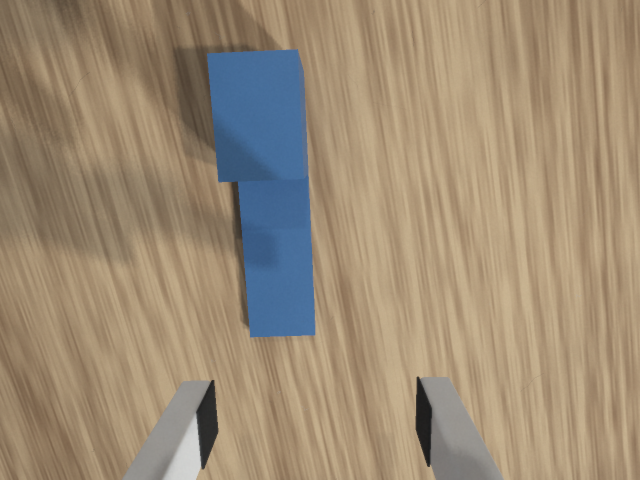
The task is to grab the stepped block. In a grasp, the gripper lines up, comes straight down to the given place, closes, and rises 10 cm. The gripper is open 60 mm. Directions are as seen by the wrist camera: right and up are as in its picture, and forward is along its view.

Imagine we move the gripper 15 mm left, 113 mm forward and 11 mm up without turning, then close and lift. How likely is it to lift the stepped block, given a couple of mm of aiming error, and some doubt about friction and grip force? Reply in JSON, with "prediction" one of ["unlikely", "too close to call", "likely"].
{"prediction": "likely"}

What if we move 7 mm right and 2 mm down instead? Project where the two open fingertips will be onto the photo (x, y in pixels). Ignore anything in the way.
(241, 413) and (440, 411)
